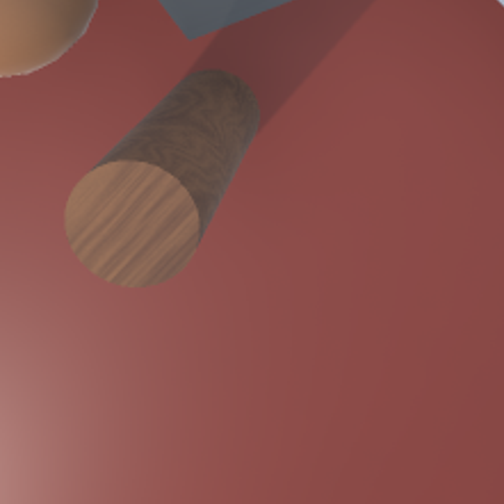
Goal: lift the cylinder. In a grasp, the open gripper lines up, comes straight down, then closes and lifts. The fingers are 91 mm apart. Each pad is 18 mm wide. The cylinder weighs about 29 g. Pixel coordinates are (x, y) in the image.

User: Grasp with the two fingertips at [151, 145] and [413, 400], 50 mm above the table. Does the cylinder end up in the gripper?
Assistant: No
